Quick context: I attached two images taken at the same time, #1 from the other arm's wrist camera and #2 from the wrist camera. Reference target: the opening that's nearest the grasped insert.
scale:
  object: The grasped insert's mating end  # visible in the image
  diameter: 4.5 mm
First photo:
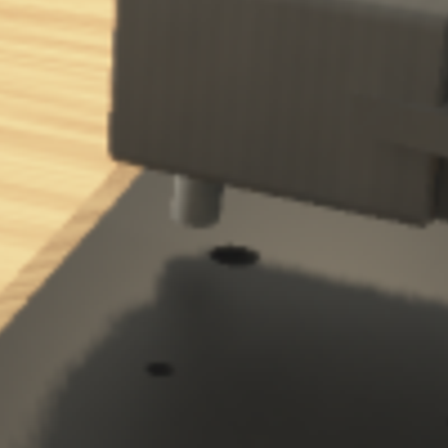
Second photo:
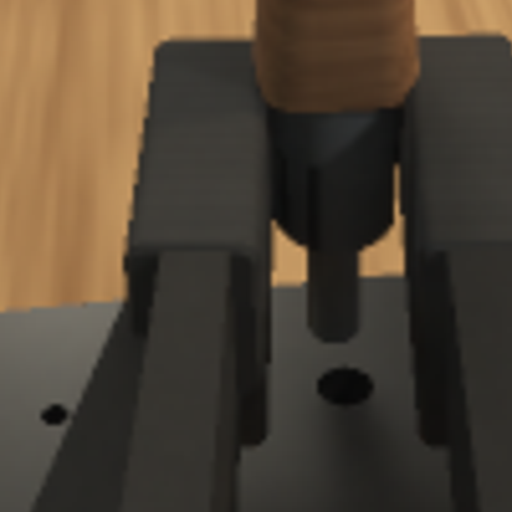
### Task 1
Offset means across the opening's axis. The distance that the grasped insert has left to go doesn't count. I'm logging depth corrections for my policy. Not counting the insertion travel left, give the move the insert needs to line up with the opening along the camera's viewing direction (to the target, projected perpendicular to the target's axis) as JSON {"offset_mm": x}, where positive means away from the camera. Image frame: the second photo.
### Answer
{"offset_mm": -4}
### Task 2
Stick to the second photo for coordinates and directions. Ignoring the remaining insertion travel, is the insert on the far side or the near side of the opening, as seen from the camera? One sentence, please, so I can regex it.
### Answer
It is on the far side.
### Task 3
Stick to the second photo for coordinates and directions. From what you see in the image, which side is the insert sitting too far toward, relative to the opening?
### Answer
The left
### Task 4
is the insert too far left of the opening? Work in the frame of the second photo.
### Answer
yes
